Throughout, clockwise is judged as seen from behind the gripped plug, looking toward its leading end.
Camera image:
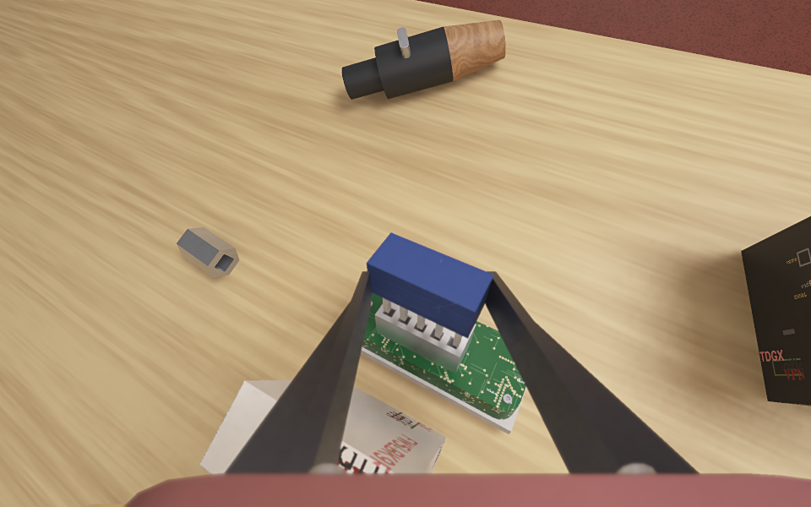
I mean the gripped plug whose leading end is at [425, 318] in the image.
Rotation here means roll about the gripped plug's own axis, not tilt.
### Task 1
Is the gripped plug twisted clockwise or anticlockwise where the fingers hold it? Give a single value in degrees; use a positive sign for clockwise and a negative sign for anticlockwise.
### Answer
+29
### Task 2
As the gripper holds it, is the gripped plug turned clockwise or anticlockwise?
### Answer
Clockwise
